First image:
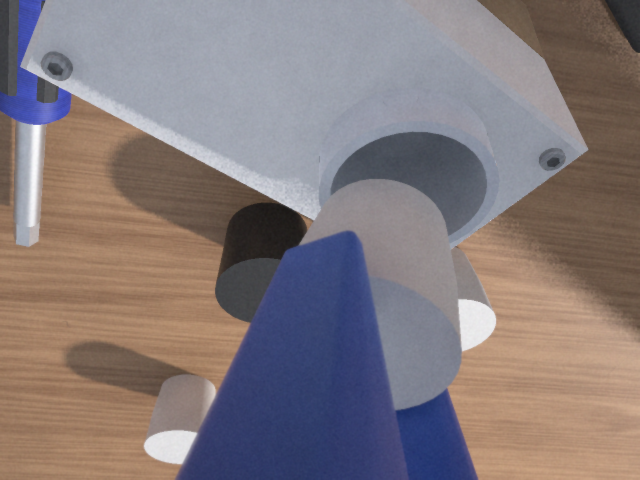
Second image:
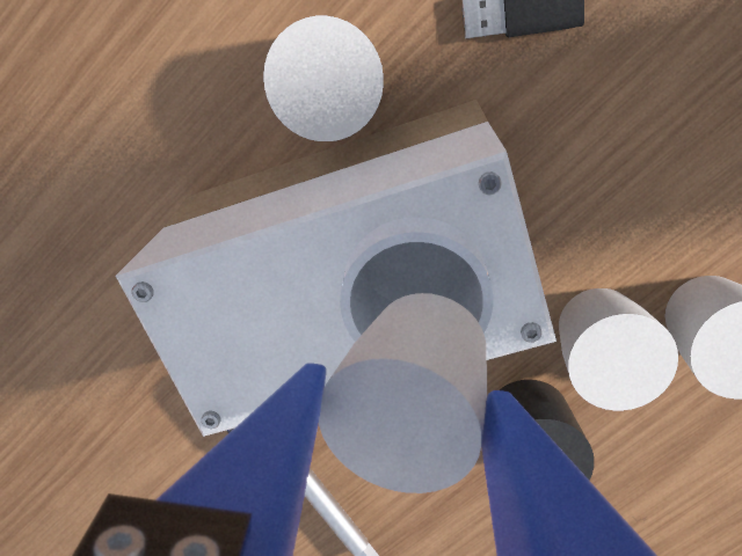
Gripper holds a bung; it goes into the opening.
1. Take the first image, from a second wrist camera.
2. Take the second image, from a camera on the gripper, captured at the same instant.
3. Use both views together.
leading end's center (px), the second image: (429, 343)
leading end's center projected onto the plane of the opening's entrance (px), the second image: (428, 335)
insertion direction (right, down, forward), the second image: [0.03, -0.41, 0.91]
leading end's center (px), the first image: (381, 234)
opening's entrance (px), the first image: (407, 195)
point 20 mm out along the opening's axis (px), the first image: (418, 274)
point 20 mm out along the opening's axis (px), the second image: (418, 347)
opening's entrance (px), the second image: (416, 304)
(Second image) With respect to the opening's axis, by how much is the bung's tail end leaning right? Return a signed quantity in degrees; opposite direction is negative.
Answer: -14
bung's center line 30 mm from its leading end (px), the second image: (397, 427)
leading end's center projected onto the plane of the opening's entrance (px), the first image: (379, 220)
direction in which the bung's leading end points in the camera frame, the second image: [0.26, -0.46, 0.85]
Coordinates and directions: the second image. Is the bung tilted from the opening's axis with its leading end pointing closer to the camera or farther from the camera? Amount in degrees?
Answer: closer, 3 degrees
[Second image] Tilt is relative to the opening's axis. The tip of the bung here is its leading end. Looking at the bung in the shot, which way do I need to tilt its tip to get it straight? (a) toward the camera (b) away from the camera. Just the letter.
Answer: b
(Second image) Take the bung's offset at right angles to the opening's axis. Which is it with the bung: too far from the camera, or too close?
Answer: Too far from the camera, 8.4 mm.
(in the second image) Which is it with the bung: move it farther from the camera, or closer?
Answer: Move it closer to the camera, 8.4 mm.
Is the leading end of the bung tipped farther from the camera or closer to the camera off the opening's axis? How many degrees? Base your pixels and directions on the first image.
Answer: farther, 11 degrees
